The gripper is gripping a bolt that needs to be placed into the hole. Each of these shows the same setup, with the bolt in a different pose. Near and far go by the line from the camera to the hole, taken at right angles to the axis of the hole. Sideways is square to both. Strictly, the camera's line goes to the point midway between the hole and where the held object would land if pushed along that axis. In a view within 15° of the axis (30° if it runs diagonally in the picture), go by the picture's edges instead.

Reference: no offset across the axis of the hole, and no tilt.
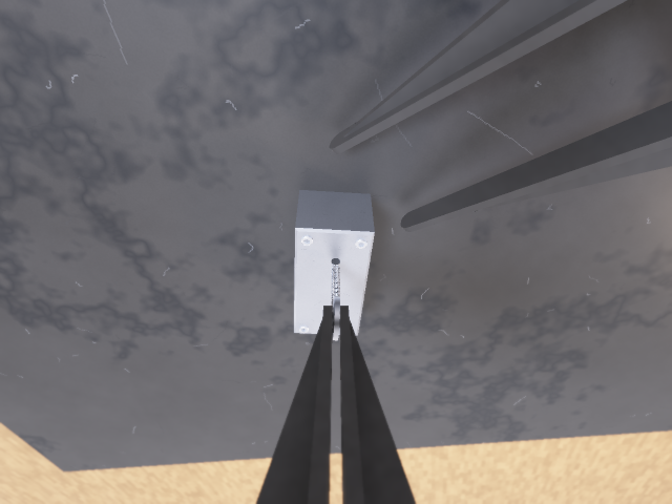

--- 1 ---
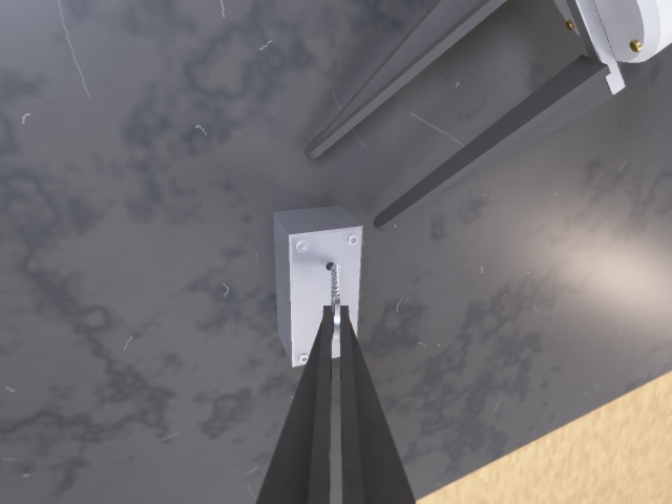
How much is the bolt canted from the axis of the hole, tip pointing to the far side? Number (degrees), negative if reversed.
-2
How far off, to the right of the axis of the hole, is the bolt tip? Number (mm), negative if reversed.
2
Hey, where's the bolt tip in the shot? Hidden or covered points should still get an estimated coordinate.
(335, 267)
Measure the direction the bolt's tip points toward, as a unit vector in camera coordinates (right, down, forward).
[0.00, -0.65, 0.76]

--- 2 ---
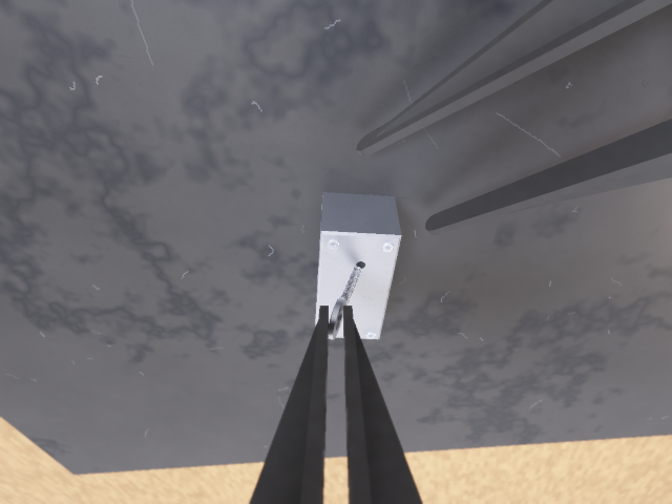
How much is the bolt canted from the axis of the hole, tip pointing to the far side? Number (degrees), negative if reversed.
2
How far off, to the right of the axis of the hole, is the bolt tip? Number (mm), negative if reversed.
-2
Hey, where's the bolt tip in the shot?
(357, 269)
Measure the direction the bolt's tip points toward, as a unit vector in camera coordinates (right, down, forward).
[0.31, -0.62, 0.72]

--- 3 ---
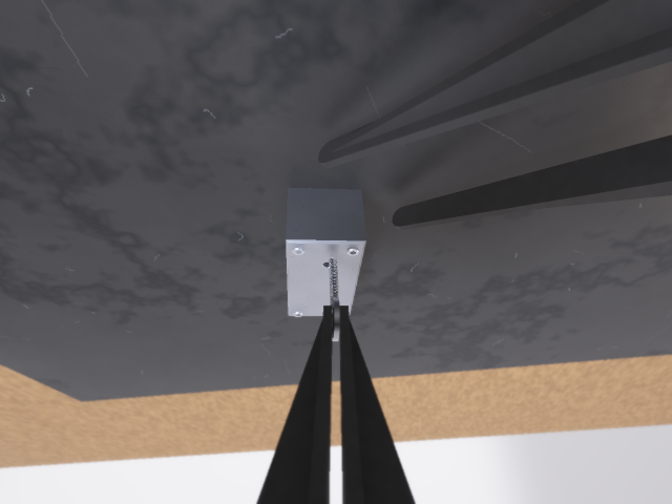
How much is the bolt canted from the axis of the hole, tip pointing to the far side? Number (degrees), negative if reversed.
4
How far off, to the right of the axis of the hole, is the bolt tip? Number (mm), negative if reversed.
3
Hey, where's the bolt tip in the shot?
(333, 259)
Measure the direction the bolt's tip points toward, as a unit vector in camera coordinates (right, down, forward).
[-0.03, -0.78, 0.63]

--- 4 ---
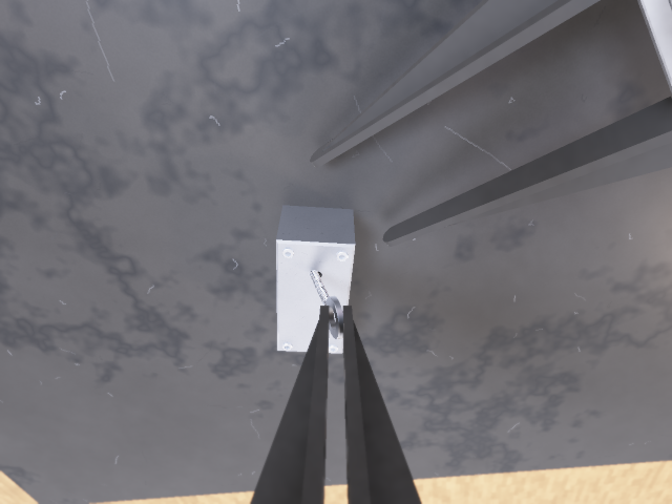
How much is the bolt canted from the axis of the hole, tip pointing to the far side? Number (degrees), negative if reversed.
2
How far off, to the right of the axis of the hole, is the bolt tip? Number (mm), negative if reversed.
-2
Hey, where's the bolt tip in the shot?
(313, 273)
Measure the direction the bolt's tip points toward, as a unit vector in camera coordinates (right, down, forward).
[-0.32, -0.55, 0.77]

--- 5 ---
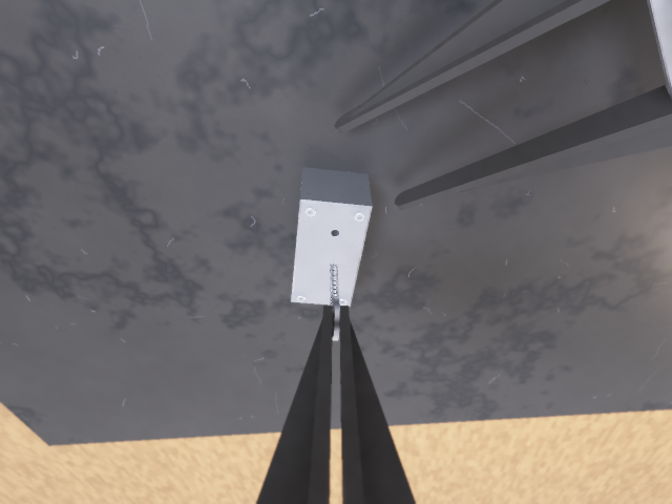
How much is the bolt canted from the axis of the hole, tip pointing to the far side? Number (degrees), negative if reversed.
-2
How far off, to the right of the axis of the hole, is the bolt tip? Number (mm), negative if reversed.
-1
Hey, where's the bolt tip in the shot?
(333, 266)
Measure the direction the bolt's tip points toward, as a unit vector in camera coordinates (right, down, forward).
[-0.03, -0.67, 0.74]

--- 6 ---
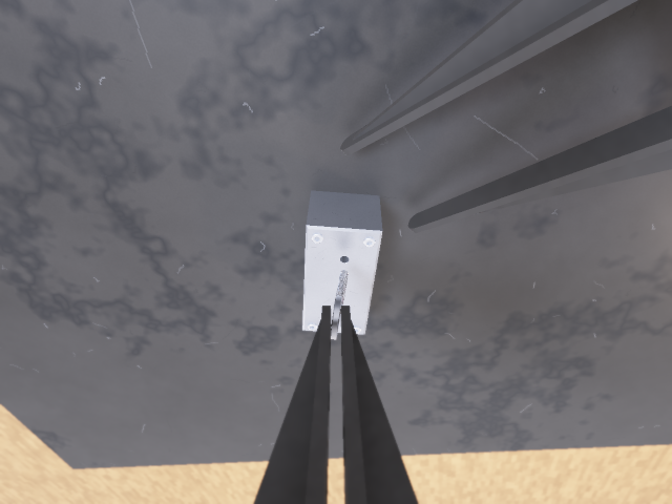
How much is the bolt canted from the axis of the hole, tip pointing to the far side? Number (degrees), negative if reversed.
5
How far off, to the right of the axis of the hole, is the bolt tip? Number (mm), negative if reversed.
0
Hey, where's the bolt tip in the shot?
(344, 273)
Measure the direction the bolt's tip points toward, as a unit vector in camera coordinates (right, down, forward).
[0.12, -0.55, 0.83]

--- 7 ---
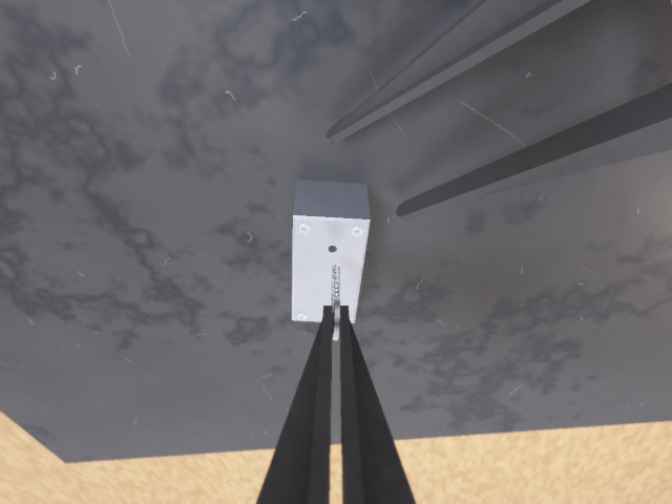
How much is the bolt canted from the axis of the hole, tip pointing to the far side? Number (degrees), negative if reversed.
0
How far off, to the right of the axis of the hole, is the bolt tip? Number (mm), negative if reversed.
2
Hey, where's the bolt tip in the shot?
(335, 267)
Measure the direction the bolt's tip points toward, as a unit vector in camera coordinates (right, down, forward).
[0.00, -0.65, 0.76]
